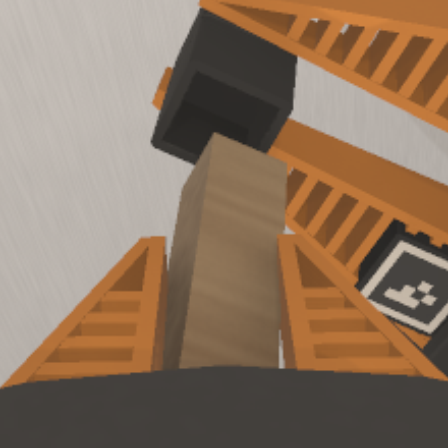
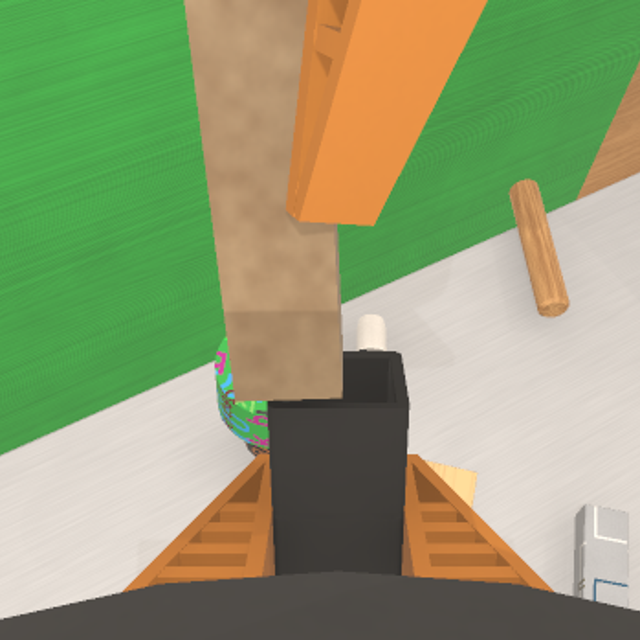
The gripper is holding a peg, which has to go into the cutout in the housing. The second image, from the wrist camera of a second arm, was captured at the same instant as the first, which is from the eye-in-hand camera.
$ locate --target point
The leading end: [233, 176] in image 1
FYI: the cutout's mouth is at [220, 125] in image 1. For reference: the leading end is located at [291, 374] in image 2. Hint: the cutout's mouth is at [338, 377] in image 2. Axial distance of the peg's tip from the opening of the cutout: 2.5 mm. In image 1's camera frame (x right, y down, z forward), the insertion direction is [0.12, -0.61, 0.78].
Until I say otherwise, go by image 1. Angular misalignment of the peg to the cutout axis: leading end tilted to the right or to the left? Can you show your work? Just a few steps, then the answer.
Leading end at [233, 176]
30 mm back along its center line: [215, 335]
If it were straight, that would be at [208, 323]
The difference has a component of 8.9 px to the right
At about 8.63 px/mm, that's 8.9 / 8.63 = 1.0 mm
Its rear end leans asin(1.0 / 30) = 2° that way, so its leading end points to the left
So: left
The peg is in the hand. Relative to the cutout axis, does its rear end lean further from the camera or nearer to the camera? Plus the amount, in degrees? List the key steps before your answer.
Leading end at [233, 176]
30 mm back along its center line: [215, 335]
If it were straight, that would be at [208, 323]
The difference has a component of 10.2 px further from the camera
At about 6.16 px/mm, that's 10.2 / 6.16 = 1.7 mm
Its rear end leans asin(1.7 / 30) = 3° that way, so its leading end points nearer to the camera
So: 3 deg further
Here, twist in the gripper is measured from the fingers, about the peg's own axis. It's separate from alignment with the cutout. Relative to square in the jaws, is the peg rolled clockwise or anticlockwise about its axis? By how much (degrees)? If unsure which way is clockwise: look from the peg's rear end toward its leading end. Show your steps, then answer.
Across its leading end, its midline runs from [197, 161] to [269, 190]
Square in the fingers, that would run from [194, 174] to [273, 177]
So it's rolled about 26° clockwise
So: 26 deg clockwise
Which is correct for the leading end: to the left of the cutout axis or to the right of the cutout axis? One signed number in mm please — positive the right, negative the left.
3.2
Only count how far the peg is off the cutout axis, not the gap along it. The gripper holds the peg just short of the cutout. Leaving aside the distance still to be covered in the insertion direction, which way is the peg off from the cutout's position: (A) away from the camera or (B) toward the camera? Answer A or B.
A
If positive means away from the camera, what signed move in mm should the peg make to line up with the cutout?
-6.2 mm
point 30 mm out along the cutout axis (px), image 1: [191, 264]
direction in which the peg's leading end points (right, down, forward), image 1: [0.10, -0.66, 0.75]
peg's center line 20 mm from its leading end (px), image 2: [276, 190]
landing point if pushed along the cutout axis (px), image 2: [292, 395]
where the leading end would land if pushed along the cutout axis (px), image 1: [235, 166]
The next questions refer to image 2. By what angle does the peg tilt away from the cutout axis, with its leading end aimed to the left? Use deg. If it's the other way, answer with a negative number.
-3
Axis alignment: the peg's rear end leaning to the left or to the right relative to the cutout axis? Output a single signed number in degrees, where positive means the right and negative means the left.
-3
